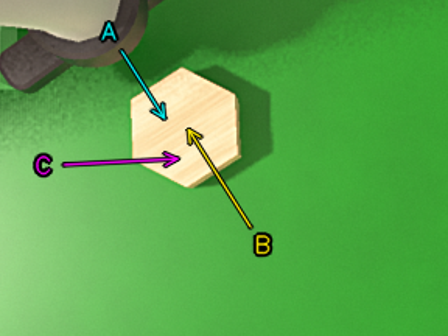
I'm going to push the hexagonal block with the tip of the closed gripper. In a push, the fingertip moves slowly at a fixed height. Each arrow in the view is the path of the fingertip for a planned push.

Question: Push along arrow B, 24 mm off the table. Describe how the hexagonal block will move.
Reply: It slides along with almost no turn.
